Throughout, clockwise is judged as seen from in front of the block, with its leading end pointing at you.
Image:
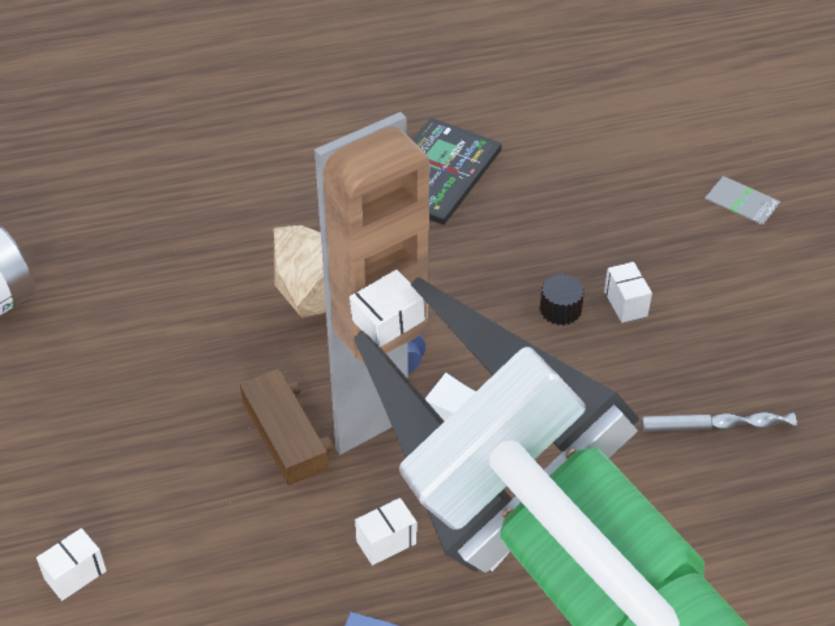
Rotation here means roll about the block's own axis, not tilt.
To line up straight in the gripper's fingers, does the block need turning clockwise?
yes

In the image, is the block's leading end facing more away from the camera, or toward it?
away
